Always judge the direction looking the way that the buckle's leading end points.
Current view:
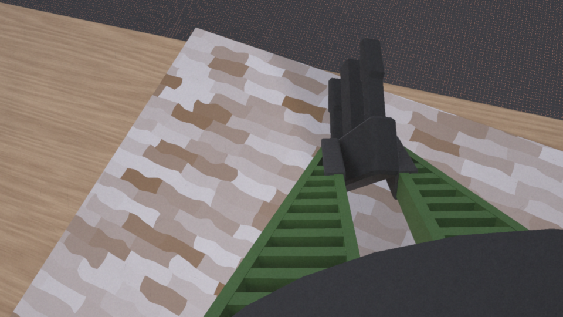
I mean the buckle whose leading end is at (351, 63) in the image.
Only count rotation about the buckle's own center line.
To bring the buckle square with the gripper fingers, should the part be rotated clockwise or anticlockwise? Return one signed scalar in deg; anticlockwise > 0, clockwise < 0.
18

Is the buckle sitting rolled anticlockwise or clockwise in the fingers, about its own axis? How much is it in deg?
clockwise, 18 degrees
